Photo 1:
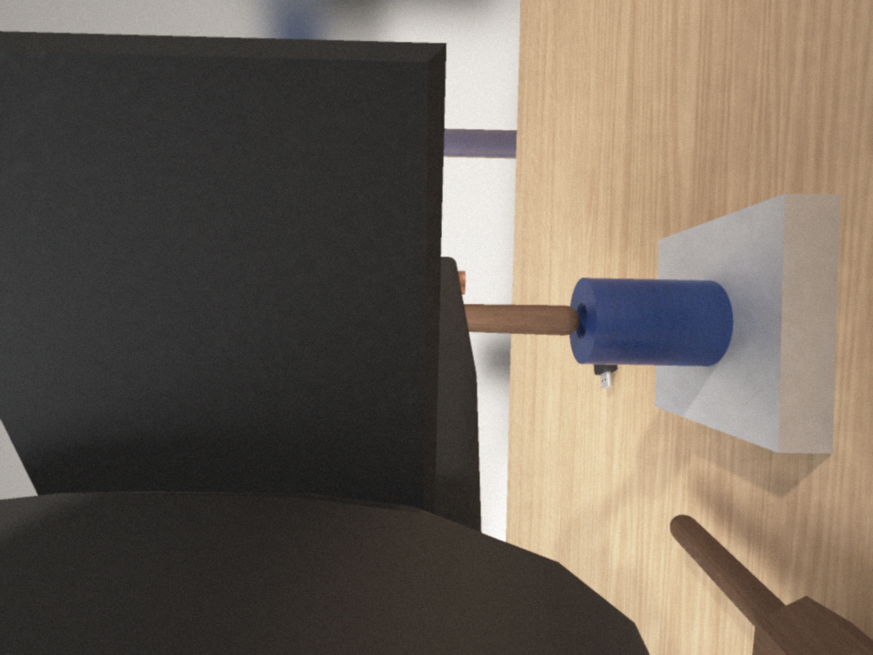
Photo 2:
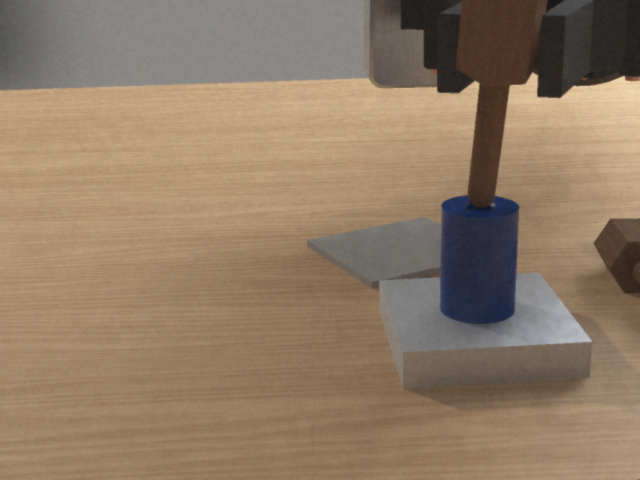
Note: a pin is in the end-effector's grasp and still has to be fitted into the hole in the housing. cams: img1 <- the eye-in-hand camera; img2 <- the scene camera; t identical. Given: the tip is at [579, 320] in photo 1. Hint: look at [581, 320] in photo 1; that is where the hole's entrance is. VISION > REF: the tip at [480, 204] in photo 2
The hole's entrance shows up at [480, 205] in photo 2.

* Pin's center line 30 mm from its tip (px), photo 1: [471, 318]
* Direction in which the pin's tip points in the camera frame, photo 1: [0.94, 0.03, -0.35]
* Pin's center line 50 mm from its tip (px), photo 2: [497, 57]
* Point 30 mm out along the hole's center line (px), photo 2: [482, 107]
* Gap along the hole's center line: 0.5 mm
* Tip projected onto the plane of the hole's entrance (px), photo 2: [479, 205]
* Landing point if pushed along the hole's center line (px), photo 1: [581, 320]

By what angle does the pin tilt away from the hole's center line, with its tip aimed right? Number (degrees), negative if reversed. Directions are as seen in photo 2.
-4

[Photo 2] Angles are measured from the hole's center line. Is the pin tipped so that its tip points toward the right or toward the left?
Its tip points toward the left.

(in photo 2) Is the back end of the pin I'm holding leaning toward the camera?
Yes.
